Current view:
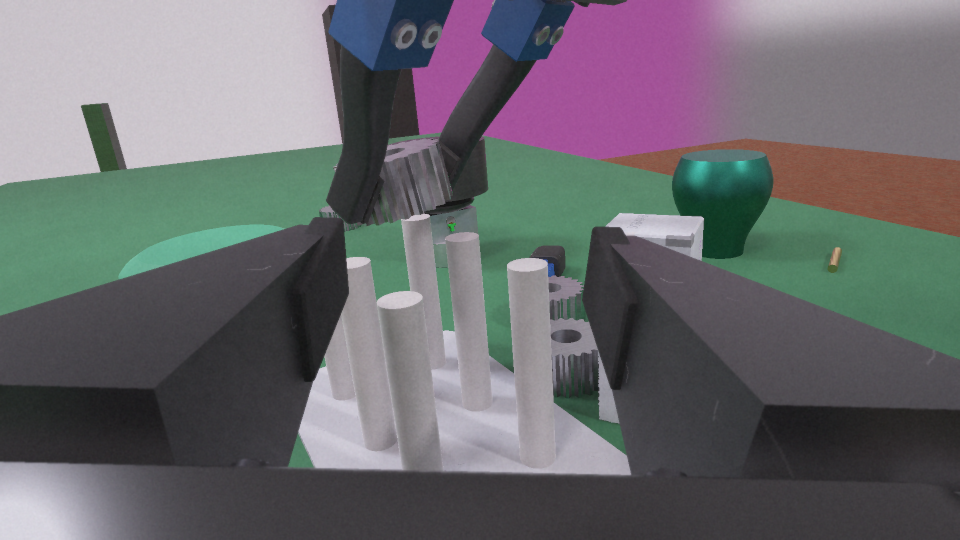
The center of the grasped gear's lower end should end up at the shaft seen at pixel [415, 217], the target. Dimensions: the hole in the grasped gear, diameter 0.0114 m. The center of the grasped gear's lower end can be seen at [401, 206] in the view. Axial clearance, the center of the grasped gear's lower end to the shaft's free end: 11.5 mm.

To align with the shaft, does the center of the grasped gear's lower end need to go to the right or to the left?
right
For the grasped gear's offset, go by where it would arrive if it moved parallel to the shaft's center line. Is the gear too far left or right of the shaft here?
left
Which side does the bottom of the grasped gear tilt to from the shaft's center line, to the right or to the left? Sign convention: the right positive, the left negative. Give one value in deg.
9
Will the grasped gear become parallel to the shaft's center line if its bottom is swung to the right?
no
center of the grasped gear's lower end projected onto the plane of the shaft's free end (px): [406, 243]
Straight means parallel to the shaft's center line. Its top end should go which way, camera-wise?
Away from the camera.
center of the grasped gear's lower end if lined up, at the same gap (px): [411, 185]
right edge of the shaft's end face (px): [429, 215]
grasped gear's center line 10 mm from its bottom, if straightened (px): [397, 173]
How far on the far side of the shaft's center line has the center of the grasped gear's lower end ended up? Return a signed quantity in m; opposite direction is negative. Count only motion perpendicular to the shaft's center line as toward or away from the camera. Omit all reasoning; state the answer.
-0.0330
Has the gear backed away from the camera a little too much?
No
